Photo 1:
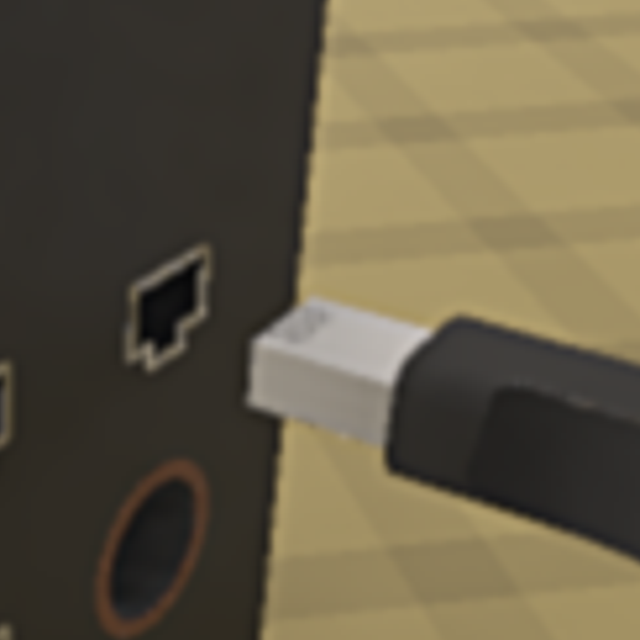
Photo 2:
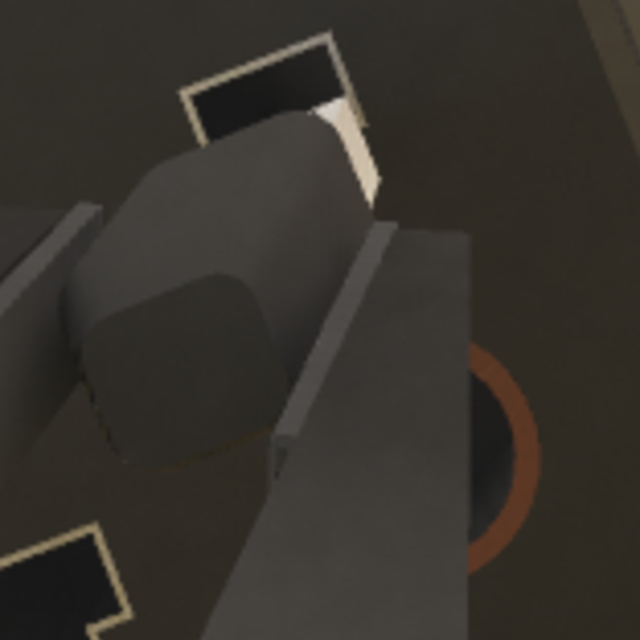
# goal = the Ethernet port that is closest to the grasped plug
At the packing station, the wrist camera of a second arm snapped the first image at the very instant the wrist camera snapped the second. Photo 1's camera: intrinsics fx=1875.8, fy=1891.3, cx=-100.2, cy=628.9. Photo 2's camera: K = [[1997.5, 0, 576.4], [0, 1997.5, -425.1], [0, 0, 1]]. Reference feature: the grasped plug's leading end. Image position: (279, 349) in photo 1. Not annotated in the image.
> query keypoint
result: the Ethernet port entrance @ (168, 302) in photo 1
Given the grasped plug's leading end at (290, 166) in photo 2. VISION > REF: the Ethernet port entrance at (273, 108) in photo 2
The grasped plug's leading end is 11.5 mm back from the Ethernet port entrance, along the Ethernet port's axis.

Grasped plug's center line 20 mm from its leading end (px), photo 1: (469, 407)
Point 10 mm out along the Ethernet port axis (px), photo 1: (252, 331)
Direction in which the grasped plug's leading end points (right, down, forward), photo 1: [-0.78, -0.35, 0.52]
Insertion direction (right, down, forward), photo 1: [-0.75, -0.37, 0.55]
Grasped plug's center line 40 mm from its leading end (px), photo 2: (189, 363)
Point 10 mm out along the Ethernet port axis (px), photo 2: (246, 142)
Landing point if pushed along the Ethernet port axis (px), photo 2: (317, 125)
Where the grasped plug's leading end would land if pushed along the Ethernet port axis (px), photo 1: (183, 315)
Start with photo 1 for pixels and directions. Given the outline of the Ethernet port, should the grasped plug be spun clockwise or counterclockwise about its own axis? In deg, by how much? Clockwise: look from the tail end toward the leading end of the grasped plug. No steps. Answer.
0 deg
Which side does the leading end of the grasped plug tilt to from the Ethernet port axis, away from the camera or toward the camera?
Toward
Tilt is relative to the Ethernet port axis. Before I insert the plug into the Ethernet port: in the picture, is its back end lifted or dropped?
Lifted
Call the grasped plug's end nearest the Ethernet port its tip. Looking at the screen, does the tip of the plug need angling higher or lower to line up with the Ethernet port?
Higher
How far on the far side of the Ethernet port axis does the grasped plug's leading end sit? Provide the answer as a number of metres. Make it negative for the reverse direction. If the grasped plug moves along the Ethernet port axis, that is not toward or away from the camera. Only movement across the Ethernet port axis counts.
0.0038
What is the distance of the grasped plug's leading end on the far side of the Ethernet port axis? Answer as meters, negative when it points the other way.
0.0038
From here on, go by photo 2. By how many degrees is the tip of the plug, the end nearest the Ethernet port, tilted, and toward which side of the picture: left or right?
3° to the left
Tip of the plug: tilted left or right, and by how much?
Left by 3°
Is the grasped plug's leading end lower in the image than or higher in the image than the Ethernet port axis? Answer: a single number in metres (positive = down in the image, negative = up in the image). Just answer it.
0.0013
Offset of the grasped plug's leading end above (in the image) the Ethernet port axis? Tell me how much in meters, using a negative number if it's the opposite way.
-0.0013
